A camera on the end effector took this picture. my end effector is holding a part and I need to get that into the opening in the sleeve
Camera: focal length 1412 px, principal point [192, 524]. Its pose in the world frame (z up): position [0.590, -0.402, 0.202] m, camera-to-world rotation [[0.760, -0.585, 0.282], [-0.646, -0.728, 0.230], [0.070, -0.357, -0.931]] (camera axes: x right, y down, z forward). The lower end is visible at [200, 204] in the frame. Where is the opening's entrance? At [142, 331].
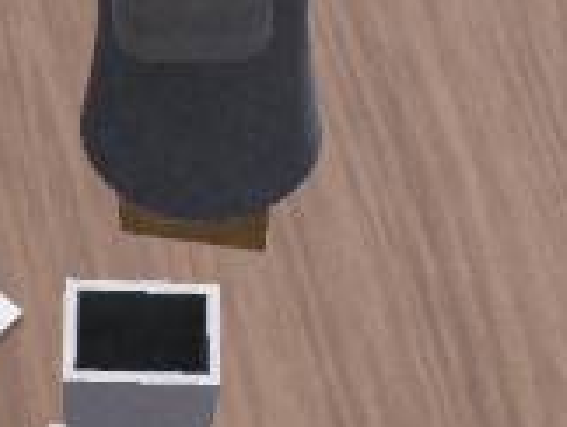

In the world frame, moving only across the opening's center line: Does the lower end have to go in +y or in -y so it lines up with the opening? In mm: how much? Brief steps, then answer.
Move right ≈ -5.3 mm, along [0.70, -0.71, 0.00]
Move away from the camera ≈ -0.8 mm, along [0.71, 0.70, 0.00]
y: -5.3 × -0.71 + -0.8 × 0.7 = 3.2 mm
=> 3.2 mm +y
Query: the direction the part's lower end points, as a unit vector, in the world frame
[0.04, -0.06, -1.00]
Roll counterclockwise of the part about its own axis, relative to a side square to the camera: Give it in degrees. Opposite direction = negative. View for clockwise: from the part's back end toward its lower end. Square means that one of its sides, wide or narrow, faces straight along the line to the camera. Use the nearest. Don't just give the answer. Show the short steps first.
Across its lower end, its midline runs from [133, 194] to [268, 213]
Square to the camera, that would run from [131, 202] to [268, 205]
So it's rolled about 9° clockwise
=> -9
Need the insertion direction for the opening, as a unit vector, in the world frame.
[0.00, 0.00, -1.00]
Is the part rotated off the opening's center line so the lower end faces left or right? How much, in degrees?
4° right
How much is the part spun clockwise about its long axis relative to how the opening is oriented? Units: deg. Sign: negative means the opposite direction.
+9
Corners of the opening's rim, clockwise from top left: [78, 290], [207, 295], [207, 372], [75, 368]
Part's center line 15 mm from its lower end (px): [201, 116]
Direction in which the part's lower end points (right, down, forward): [0.00, 0.37, 0.93]
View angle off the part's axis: 35°
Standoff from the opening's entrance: 28.9 mm
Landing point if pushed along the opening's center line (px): [183, 330]
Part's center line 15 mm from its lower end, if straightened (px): [211, 119]
